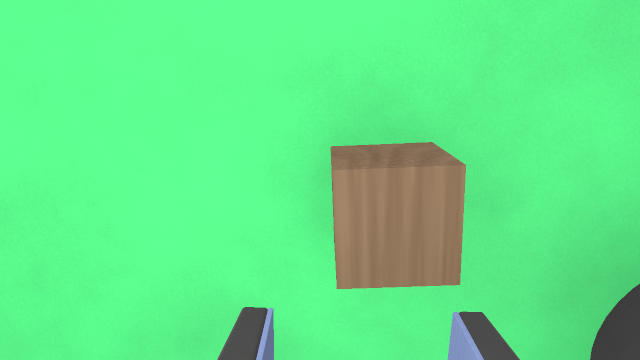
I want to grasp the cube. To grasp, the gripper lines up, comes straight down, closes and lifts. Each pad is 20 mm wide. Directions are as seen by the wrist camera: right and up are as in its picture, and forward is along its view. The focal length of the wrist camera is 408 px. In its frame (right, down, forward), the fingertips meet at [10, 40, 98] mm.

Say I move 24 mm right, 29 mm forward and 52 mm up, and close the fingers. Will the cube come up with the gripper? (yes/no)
no

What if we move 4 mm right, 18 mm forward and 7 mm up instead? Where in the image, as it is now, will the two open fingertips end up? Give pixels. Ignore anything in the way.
[296, 294] and [444, 297]

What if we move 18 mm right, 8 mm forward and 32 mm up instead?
[344, 207] and [505, 211]

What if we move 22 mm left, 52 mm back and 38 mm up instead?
[29, 192] and [399, 200]

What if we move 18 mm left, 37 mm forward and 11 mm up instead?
[231, 265] and [357, 268]

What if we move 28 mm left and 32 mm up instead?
[159, 212] and [333, 216]
